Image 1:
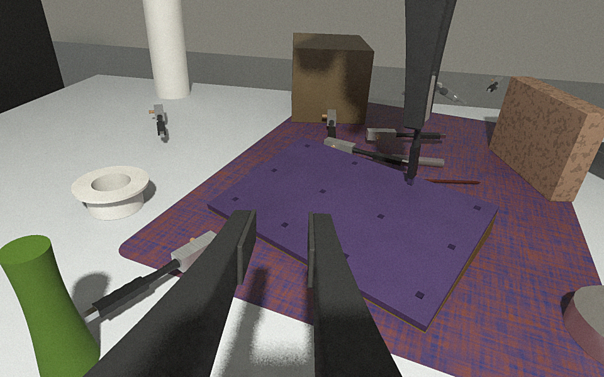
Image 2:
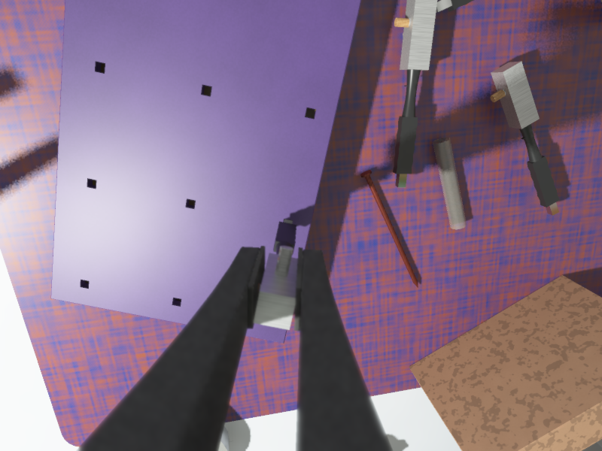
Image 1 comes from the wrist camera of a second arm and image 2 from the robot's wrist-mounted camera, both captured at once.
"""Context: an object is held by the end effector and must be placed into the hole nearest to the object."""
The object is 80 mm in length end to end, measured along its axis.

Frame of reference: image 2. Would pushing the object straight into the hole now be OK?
Yes. It's lined up and straight, so slide it straight in.
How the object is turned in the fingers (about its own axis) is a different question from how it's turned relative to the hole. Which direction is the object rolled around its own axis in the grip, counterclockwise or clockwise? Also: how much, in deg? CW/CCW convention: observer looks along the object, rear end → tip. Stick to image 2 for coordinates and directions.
Unclear from this view: somewhere between 29° clockwise and 0°. A closer look or another angle would help.
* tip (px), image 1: (410, 183)
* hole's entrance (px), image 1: (410, 183)
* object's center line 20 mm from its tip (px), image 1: (413, 160)
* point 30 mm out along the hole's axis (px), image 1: (415, 148)
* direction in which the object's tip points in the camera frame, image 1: [0.07, 0.78, 0.62]
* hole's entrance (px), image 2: (287, 223)
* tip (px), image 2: (287, 223)
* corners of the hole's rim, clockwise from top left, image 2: (283, 218), (292, 220), (290, 229), (282, 227)
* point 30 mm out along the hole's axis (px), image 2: (283, 246)
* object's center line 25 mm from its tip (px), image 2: (284, 242)
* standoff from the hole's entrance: 0.2 mm
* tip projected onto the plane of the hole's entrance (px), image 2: (287, 223)
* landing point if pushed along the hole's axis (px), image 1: (410, 183)
